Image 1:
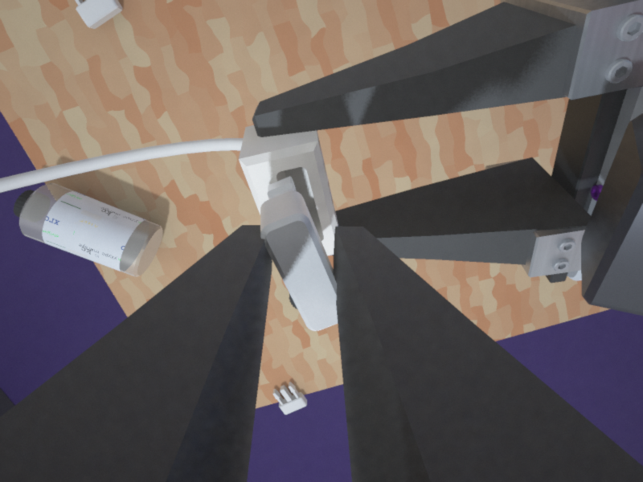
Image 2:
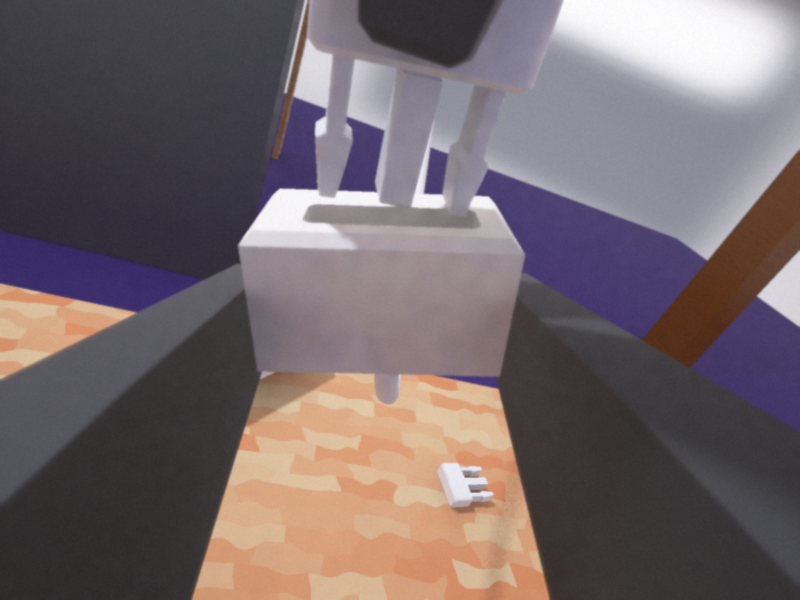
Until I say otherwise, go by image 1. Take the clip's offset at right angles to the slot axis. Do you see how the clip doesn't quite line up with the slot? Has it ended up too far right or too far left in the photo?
It's ended up too far left.

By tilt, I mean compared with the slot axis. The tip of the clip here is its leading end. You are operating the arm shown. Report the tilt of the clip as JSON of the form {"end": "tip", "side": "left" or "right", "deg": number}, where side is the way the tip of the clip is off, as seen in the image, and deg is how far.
{"end": "tip", "side": "left", "deg": 4}

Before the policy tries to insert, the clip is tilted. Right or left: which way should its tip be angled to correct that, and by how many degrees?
Right, 4 degrees

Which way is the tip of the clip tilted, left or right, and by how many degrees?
Left, 4 degrees

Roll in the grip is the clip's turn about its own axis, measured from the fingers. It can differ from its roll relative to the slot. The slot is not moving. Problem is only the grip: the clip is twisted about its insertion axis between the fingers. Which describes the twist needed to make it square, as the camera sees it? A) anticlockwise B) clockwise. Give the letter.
B

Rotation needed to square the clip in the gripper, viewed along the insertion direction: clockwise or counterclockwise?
Clockwise

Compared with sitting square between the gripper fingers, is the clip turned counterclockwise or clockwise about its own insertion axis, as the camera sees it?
Counterclockwise

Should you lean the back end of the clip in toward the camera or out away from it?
away

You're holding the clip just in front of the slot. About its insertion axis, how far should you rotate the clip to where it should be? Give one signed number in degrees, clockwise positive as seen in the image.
+7°

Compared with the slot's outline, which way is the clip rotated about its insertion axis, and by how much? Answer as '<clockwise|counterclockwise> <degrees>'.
counterclockwise 7
